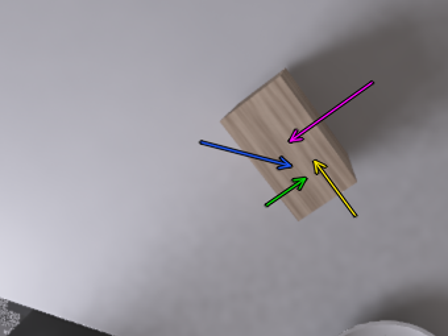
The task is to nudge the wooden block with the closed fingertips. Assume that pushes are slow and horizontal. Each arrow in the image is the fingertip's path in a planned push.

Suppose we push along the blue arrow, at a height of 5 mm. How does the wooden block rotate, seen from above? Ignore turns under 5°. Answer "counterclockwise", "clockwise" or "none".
counterclockwise
